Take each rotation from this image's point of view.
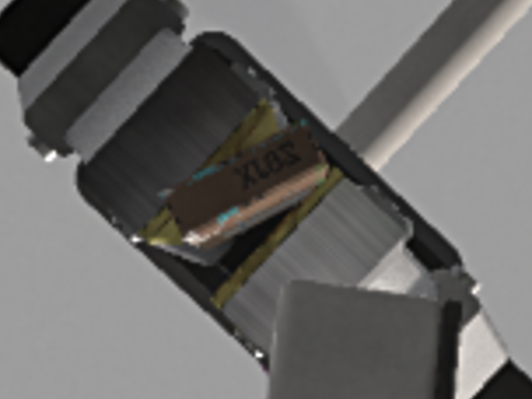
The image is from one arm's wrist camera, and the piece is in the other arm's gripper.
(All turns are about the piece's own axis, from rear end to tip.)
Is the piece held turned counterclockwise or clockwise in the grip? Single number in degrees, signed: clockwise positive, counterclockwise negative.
19

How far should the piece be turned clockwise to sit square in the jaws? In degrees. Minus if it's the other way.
-19
